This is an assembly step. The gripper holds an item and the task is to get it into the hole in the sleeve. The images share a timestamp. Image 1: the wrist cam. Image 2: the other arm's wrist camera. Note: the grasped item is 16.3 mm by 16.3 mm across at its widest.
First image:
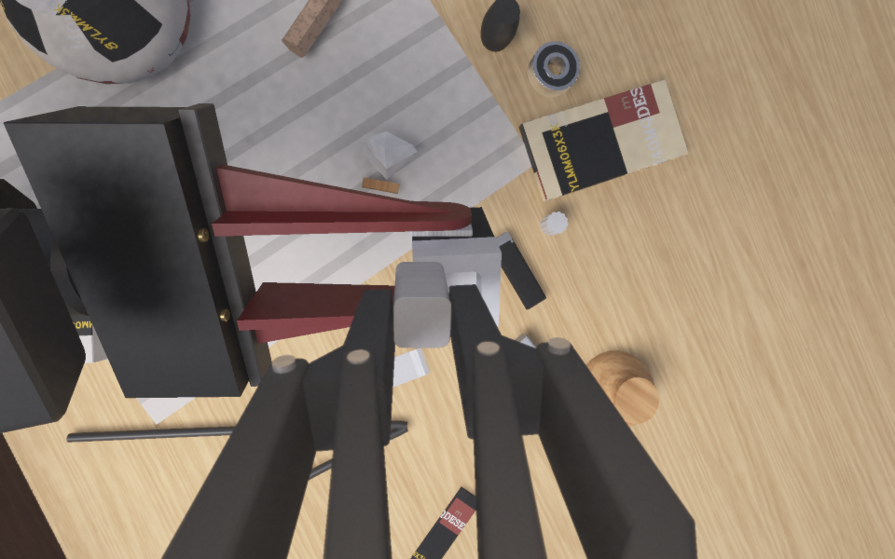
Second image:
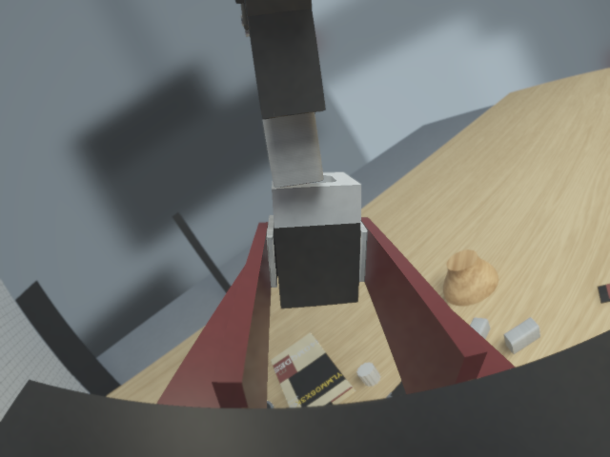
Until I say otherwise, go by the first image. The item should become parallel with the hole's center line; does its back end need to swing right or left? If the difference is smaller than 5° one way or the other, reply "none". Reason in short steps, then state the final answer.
Tip at (419, 283)
20 mm back along its center line: (421, 309)
If it were straight, that would be at (421, 315)
The difference has a component of 1.0 px right
At about 3.3 px/mm, that's 1.0 / 3.3 = 0.3 mm
Its back end leans asin(0.3 / 20) = 1° that way, so its tip points left
Final answer: none

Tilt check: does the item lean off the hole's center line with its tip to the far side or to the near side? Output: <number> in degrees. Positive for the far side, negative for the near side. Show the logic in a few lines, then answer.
Tip at (419, 283)
20 mm back along its center line: (421, 309)
If it were straight, that would be at (421, 315)
The difference has a component of 5.9 px to the near side
At about 2.78 px/mm, that's 5.9 / 2.78 = 2.1 mm
Its back end leans asin(2.1 / 20) = 6° that way, so its tip points to the far side
Final answer: 6

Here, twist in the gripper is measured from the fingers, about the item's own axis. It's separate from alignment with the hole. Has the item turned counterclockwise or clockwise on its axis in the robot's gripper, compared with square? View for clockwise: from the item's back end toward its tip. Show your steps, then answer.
Across its tip, its midline runs from (395, 283) to (443, 283)
Square in the fingers, that would run from (395, 285) to (443, 282)
So it's rolled about 4° clockwise
Final answer: Clockwise

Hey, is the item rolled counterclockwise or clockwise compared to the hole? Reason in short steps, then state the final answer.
Across its tip, its midline runs from (395, 283) to (443, 283)
Matched to the hole, that would run from (395, 285) to (443, 282)
So it's rolled about 4° clockwise
Final answer: Clockwise

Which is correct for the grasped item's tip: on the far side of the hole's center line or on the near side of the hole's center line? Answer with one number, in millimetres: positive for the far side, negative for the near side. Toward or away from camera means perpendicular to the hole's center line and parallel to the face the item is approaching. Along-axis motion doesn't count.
-7.0

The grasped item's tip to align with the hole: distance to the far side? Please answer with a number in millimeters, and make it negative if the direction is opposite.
7.0

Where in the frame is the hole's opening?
(457, 293)

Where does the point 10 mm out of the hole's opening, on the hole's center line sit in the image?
(460, 308)

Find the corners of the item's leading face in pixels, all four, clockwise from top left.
(395, 261), (444, 261), (442, 305), (395, 305)

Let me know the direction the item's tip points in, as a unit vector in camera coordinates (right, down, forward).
[-0.08, -0.38, 0.92]

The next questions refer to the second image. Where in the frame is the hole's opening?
(312, 179)

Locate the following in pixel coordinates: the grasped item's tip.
(298, 180)

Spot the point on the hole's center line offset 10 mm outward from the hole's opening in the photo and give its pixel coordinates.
(311, 153)

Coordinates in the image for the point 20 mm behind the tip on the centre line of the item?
(289, 121)

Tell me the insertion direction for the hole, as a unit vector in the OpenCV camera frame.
[0.04, 0.95, 0.31]

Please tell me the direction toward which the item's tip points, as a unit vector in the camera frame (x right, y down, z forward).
[0.14, 0.94, 0.31]

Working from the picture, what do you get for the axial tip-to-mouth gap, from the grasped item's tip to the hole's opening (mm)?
2.0 mm

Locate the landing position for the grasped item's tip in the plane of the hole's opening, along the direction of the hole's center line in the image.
(299, 186)

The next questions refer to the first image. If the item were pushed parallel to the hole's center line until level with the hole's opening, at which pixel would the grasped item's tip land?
(419, 281)

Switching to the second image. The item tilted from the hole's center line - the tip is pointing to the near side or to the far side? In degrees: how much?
0°
